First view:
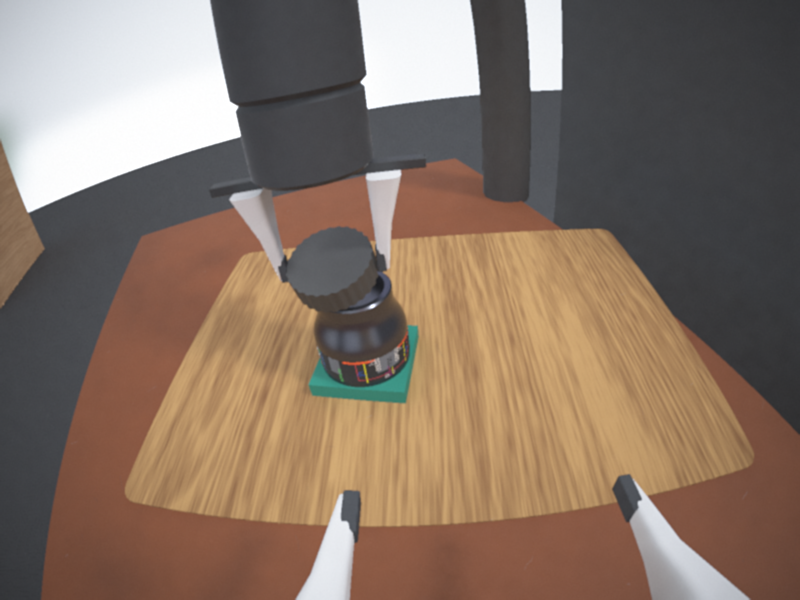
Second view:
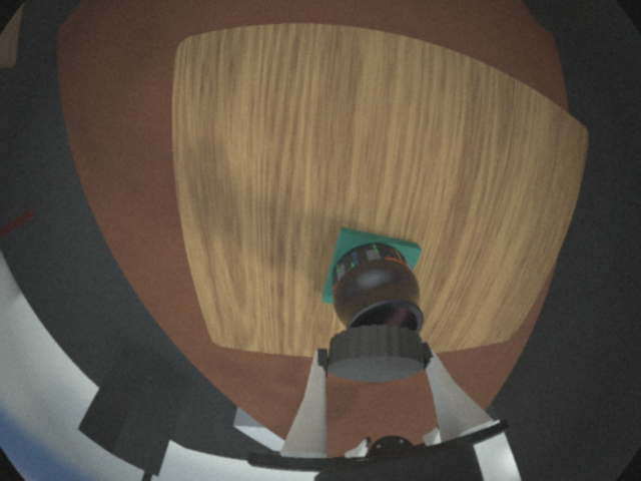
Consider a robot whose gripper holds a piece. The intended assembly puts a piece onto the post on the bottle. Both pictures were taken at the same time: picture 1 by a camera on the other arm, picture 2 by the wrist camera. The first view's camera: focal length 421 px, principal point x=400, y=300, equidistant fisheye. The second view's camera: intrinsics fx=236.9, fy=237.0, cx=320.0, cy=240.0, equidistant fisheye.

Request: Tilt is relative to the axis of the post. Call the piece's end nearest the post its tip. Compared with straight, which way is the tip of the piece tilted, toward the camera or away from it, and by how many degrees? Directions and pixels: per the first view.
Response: Away from the camera, 16°
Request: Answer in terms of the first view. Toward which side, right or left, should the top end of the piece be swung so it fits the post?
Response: right
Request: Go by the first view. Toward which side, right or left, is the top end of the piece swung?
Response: left
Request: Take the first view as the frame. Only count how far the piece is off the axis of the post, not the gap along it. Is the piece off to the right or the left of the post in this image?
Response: The left
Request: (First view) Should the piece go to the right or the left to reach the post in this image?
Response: The right
